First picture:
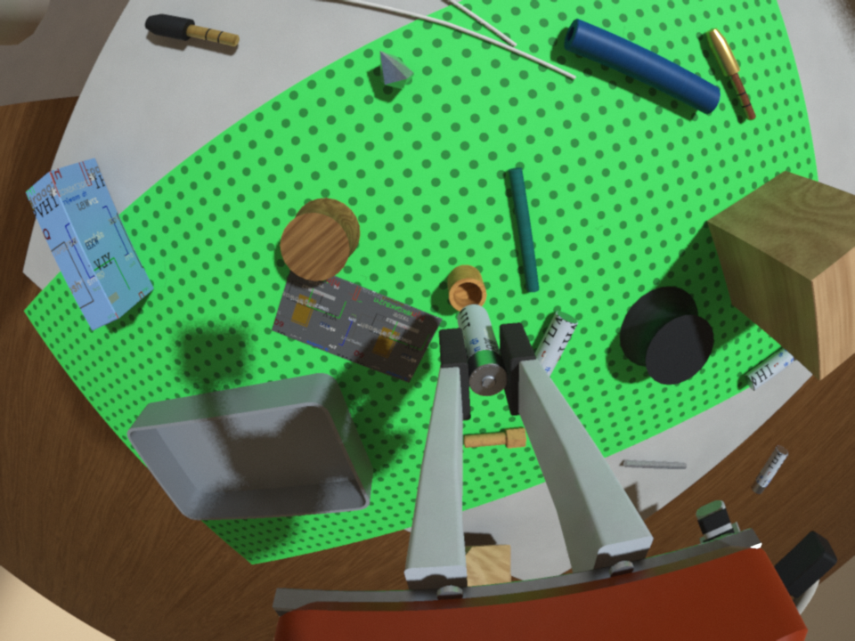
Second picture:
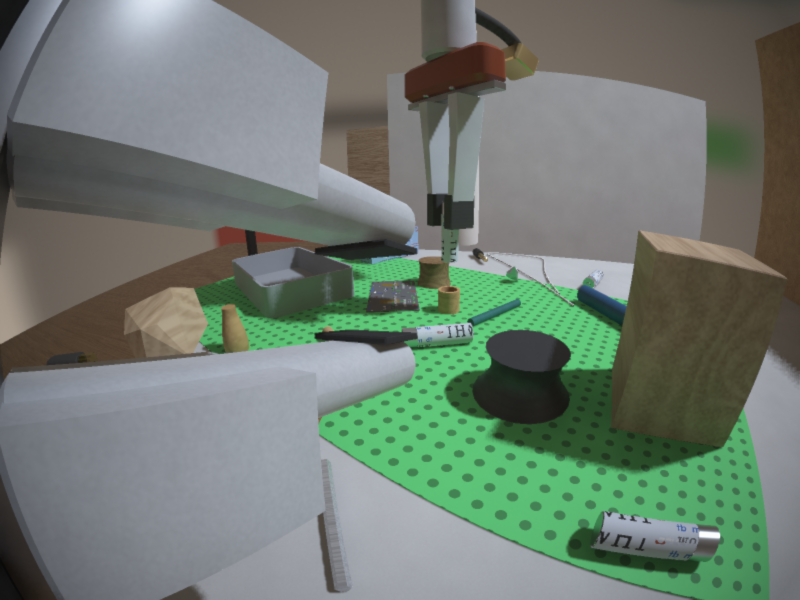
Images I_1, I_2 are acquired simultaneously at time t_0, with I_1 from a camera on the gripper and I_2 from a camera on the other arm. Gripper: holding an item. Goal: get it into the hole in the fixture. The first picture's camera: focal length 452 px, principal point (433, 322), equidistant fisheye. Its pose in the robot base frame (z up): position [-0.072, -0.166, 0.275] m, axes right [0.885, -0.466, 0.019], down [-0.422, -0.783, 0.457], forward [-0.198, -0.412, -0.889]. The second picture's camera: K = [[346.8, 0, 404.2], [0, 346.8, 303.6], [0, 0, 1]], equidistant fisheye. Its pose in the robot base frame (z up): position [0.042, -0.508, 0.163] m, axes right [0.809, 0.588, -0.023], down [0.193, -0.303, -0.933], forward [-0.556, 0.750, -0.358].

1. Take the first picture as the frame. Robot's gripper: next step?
It's lined up and straight, so slide it straight in.
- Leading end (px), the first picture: (472, 318)
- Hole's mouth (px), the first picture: (467, 295)
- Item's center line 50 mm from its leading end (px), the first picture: (488, 381)
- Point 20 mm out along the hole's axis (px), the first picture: (471, 313)
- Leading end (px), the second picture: (449, 260)
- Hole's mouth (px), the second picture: (449, 289)
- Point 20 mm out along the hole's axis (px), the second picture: (449, 267)
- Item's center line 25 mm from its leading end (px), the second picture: (450, 231)
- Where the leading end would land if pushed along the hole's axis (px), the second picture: (449, 289)
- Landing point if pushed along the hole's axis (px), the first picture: (467, 295)
